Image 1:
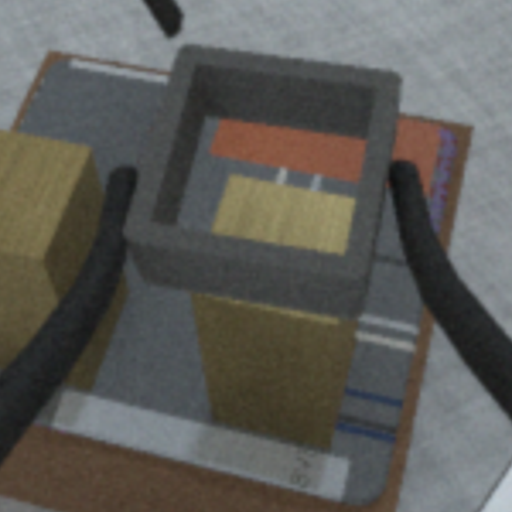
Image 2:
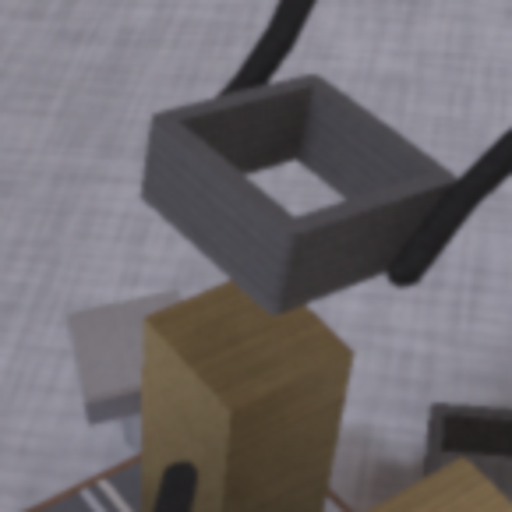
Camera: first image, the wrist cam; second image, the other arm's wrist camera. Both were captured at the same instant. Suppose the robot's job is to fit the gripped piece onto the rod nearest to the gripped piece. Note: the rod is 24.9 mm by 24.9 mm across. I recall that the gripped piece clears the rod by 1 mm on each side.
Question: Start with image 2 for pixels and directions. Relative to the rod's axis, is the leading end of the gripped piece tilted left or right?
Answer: Left
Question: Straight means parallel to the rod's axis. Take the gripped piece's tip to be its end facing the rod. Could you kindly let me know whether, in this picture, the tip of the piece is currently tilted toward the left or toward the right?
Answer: The tip is tilted toward the left.
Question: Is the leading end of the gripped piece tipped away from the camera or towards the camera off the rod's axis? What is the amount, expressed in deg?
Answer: 4° towards
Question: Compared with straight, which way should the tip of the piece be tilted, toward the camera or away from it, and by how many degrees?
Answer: Away from the camera, 4°
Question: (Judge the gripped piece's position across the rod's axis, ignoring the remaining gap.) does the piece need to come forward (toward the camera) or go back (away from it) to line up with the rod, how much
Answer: forward, 3.7 mm
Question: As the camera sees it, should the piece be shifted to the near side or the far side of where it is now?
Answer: the near side
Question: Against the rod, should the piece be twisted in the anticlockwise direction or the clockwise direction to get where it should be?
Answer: clockwise
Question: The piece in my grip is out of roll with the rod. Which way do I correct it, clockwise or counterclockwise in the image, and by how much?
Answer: Clockwise, by 3°.
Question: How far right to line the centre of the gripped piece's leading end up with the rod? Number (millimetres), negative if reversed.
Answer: -3.9
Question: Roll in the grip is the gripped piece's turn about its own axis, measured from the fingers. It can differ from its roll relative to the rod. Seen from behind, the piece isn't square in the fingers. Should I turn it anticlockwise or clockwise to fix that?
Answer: anticlockwise
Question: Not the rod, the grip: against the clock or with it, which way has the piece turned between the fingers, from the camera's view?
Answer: with
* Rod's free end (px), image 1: (281, 246)
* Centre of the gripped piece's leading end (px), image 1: (271, 202)
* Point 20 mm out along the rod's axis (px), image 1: (278, 177)
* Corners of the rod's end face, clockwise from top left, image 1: (230, 174), (368, 201), (336, 325), (189, 292)
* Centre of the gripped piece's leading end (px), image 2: (286, 224)
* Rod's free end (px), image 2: (248, 334)
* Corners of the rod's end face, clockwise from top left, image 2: (143, 317), (264, 265), (355, 351), (230, 411)
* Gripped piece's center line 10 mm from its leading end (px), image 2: (299, 170)
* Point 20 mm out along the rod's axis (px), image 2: (259, 240)
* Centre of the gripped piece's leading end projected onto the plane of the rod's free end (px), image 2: (274, 321)
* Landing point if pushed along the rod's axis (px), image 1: (274, 272)
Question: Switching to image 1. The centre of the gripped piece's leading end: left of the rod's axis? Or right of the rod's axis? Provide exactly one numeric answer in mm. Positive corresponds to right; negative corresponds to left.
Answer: -1.3
